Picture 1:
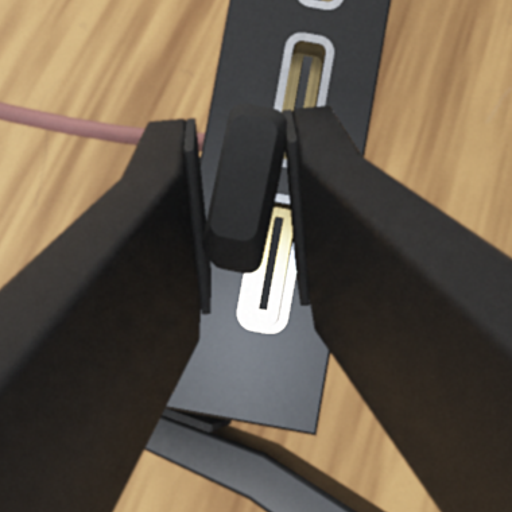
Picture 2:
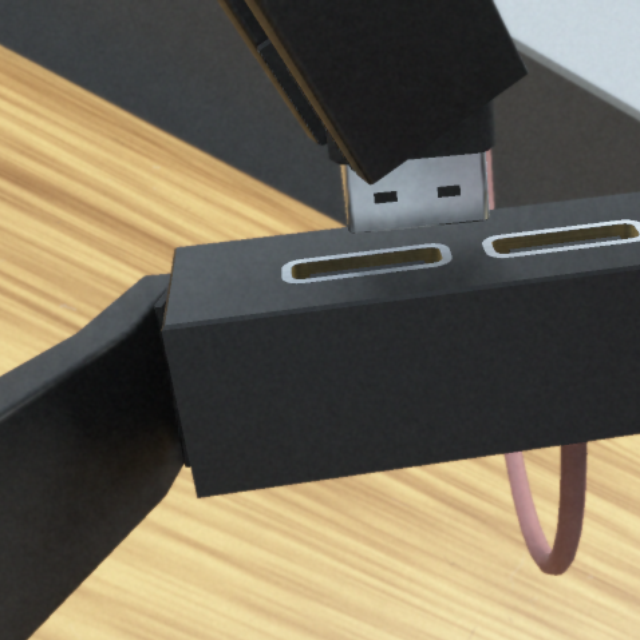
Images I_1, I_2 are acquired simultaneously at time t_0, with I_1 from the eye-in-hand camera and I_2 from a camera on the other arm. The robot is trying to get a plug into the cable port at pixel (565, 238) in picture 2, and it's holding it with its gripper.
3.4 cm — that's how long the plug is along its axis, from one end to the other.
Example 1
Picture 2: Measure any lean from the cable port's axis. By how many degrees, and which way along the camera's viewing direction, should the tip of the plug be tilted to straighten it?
2° away from the camera
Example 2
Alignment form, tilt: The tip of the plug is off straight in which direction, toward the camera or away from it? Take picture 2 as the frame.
The tip is off straight by 2° toward the camera.
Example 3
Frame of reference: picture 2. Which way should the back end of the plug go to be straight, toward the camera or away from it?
Toward the camera, by 2°.
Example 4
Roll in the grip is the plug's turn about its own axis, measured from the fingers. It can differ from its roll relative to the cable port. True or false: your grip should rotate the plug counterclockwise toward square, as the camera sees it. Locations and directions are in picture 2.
True
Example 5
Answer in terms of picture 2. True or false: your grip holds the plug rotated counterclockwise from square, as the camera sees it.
False
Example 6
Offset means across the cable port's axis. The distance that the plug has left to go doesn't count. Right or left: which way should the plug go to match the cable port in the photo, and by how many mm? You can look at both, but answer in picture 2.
Right, 18.2 mm
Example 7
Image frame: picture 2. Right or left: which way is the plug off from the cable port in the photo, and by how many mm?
Left, 18.2 mm
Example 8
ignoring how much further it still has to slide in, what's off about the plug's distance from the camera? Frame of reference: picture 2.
it's too far
